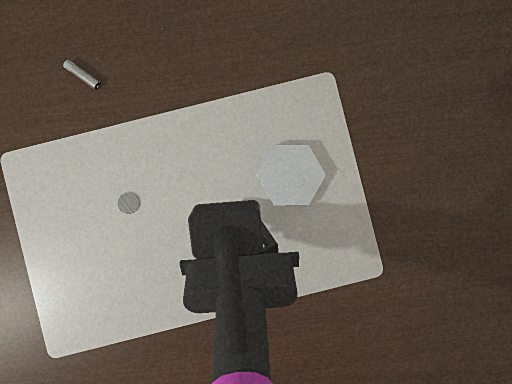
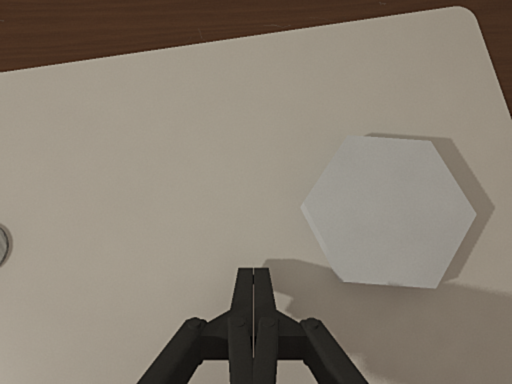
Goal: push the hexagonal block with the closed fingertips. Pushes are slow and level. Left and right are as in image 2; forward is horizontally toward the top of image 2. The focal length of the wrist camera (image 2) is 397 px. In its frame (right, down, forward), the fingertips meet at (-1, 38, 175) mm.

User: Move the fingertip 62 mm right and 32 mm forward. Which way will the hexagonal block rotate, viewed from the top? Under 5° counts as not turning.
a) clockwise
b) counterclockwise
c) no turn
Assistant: c

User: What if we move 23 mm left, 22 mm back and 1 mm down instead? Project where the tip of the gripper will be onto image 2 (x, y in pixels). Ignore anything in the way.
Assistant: (199, 330)

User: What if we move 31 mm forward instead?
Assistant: (253, 209)

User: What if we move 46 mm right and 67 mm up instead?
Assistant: (418, 270)
